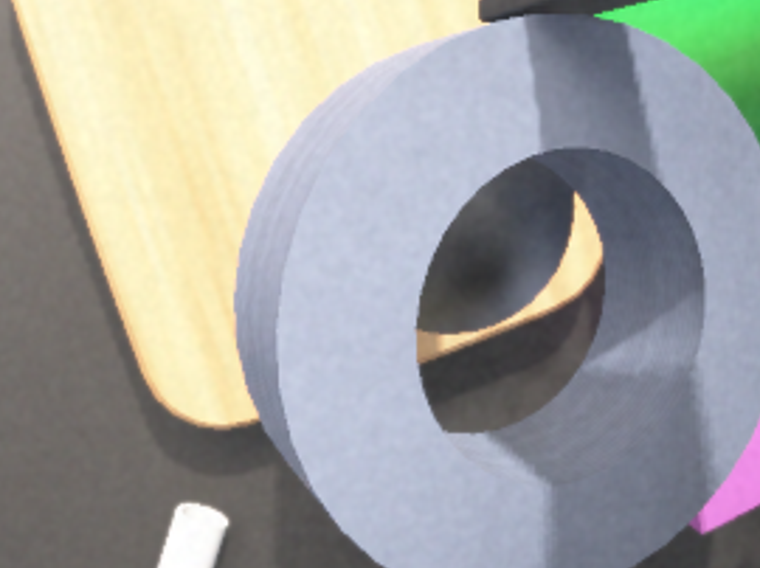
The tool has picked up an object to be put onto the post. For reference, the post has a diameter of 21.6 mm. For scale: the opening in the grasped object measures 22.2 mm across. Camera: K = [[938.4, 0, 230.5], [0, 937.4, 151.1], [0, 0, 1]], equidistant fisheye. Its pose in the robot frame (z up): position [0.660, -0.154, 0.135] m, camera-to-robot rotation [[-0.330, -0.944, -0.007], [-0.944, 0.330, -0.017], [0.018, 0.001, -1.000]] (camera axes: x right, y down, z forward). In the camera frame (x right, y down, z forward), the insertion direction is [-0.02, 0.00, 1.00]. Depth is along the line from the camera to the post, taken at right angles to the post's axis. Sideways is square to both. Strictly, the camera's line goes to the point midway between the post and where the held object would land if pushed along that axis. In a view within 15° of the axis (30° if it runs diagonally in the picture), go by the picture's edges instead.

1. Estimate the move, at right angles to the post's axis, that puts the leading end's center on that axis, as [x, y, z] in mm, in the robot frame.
[6.0, -1.6, 0.0]

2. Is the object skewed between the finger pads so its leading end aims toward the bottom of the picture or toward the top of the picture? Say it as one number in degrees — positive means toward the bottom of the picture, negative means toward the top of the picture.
0

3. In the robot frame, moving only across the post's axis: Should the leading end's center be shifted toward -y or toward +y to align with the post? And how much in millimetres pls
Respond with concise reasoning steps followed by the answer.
Move toward the bottom of the picture ≈ -5.6 mm, along [-0.76, 0.65, 0.00]
Move away from the viewer ≈ -2.6 mm, along [-0.65, -0.76, 0.00]
y: -5.6 × 0.65 + -2.6 × -0.76 = -1.7 mm
So: -y, 1.7 mm

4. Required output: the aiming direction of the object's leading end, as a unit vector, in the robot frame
[0.05, 0.16, -0.99]

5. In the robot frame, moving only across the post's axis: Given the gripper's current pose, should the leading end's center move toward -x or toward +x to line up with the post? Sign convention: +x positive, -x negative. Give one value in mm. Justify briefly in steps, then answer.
Move toward the bottom of the picture ≈ -5.6 mm, along [-0.76, 0.65, 0.00]
Move away from the viewer ≈ -2.6 mm, along [-0.65, -0.76, 0.00]
x: -5.6 × -0.76 + -2.6 × -0.65 = 5.9 mm
So: 5.9

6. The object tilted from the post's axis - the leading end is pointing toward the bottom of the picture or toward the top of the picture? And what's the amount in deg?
Down, 4 degrees

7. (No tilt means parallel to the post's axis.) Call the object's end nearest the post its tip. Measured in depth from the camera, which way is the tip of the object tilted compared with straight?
Toward the camera

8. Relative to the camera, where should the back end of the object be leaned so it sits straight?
Toward the camera

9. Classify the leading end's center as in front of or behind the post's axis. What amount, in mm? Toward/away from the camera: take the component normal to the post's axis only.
Behind, 2.6 mm

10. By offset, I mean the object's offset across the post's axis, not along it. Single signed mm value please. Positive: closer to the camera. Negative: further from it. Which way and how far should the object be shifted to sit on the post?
2.6
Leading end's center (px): (485, 294)
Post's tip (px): (456, 208)
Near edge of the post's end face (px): (338, 161)
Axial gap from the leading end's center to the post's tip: 7.6 mm
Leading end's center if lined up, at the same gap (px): (481, 214)
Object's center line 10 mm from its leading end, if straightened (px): (527, 316)
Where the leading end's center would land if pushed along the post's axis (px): (460, 280)
